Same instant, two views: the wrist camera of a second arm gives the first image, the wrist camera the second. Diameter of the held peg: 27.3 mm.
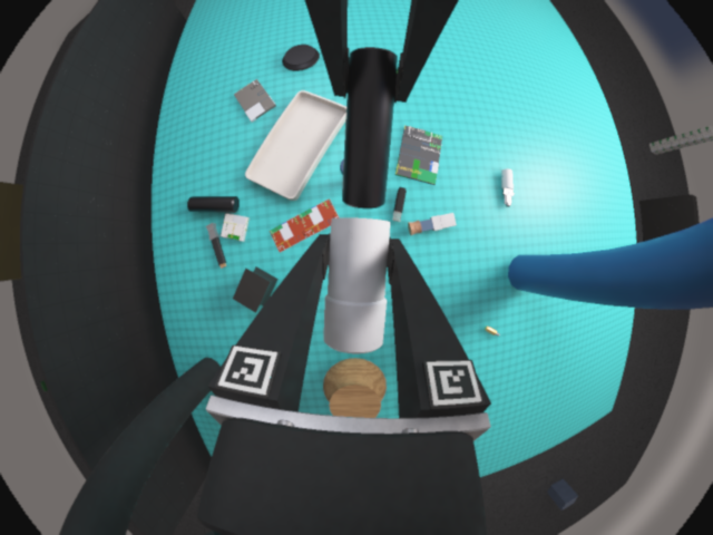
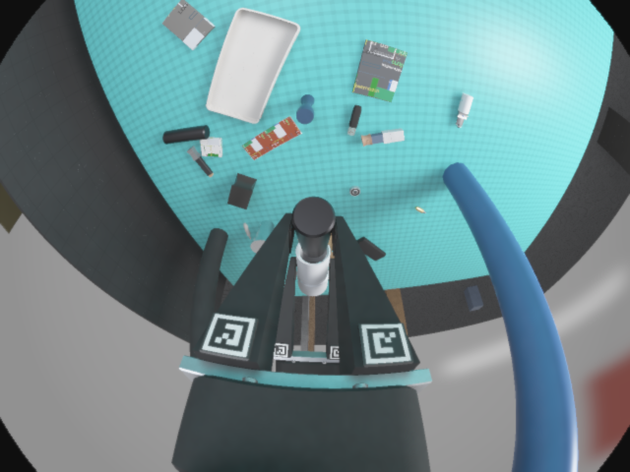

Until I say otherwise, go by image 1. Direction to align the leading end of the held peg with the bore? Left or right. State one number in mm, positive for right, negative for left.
-1.0

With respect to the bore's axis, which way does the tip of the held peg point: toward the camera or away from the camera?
Away

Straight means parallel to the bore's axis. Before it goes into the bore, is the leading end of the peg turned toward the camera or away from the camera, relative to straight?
away

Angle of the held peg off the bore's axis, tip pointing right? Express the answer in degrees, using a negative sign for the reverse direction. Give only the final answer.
0
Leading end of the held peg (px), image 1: [363, 202]
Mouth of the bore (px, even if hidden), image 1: [360, 220]
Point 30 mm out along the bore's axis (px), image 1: [363, 174]
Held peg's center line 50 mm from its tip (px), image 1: [369, 123]
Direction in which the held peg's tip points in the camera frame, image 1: [-0.06, 0.85, 0.53]
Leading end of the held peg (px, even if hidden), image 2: [314, 244]
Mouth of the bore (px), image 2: [313, 250]
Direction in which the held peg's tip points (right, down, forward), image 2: [-0.01, 0.20, 0.98]
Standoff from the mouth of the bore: 11.4 mm
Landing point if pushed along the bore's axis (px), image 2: [314, 250]
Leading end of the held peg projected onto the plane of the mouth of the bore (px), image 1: [362, 220]
